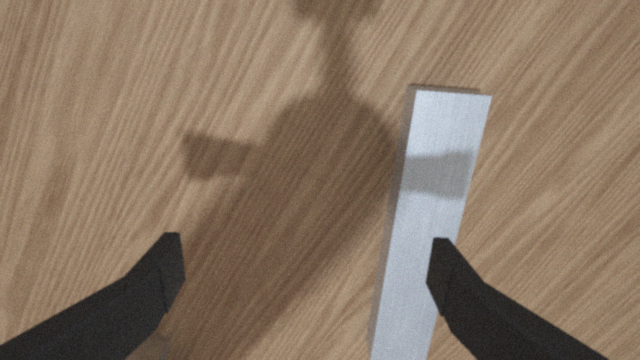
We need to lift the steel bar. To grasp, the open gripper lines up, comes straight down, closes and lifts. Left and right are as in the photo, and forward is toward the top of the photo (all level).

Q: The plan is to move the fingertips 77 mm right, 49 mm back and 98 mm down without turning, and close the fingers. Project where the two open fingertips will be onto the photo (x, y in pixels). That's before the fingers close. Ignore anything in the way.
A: (365, 232) and (493, 234)

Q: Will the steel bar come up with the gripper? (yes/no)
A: yes

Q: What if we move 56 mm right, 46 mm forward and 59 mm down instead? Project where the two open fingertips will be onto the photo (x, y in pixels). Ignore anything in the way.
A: (340, 90) and (525, 96)

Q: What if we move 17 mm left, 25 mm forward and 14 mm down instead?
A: (137, 171) and (378, 177)
